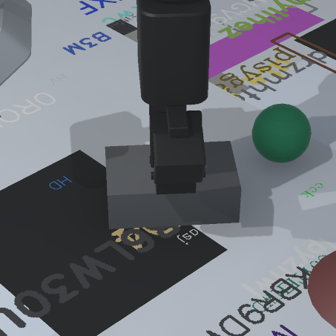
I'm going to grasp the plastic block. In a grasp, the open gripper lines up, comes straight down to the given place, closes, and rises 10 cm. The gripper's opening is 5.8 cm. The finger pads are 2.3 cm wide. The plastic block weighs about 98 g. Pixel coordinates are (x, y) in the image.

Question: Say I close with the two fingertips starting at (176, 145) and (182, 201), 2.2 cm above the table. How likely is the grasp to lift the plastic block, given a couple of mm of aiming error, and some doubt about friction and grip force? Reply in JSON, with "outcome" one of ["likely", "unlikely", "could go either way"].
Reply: {"outcome": "likely"}
